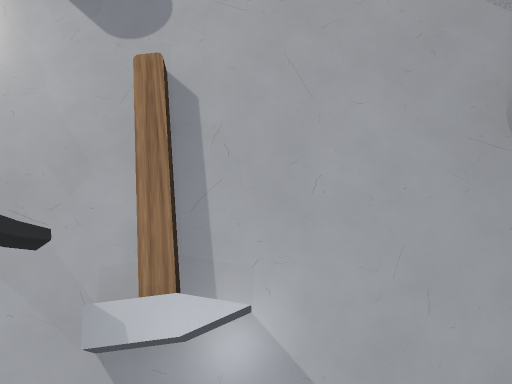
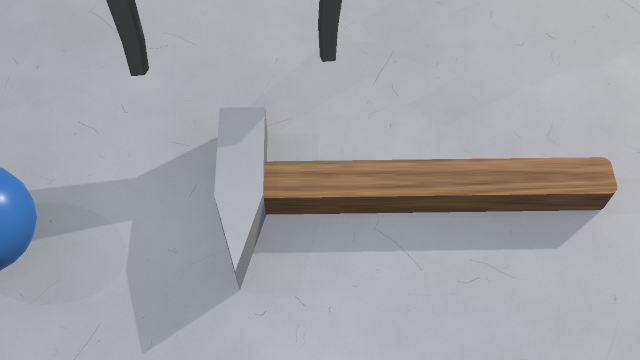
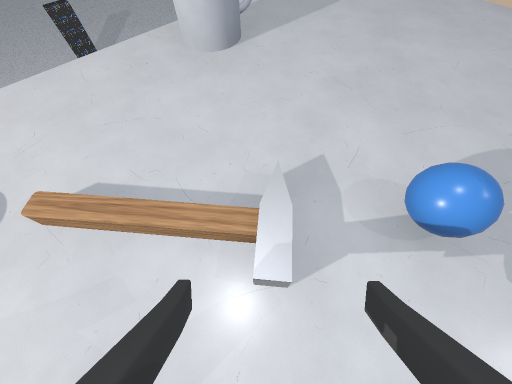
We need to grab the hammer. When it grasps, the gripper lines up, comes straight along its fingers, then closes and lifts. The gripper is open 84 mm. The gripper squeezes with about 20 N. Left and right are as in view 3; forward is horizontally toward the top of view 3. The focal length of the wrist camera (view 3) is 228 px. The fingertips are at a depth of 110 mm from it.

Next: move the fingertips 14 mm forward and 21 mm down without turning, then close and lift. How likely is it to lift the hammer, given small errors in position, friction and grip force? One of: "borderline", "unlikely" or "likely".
borderline
